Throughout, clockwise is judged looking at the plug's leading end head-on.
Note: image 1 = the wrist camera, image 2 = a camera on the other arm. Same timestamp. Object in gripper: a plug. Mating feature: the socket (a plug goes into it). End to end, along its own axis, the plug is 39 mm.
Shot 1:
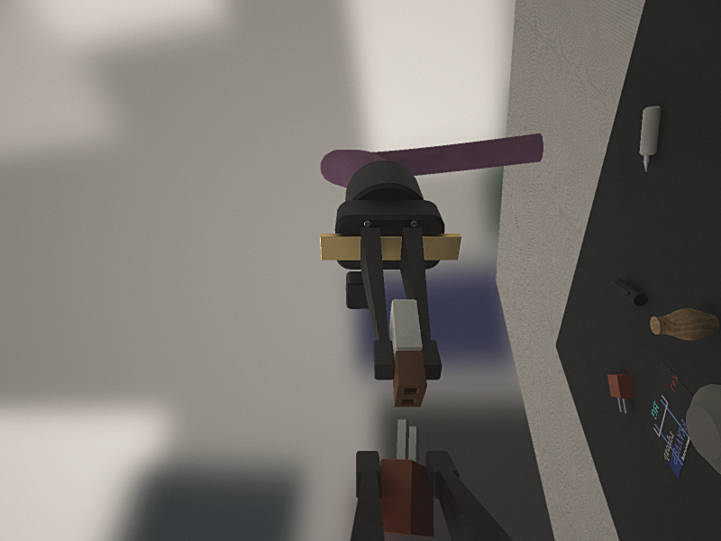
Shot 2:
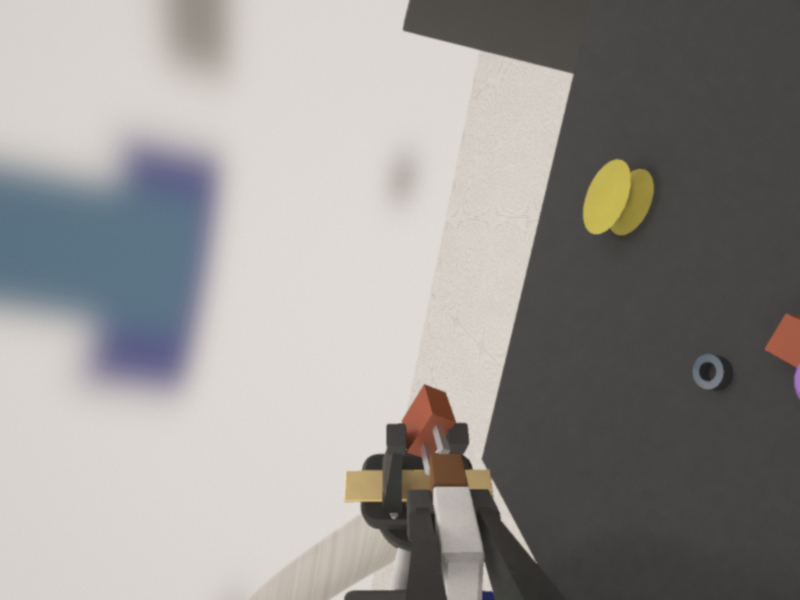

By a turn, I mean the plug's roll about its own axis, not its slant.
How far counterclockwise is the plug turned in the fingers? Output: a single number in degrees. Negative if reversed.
-28

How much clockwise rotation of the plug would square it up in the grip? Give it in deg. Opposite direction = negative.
-28
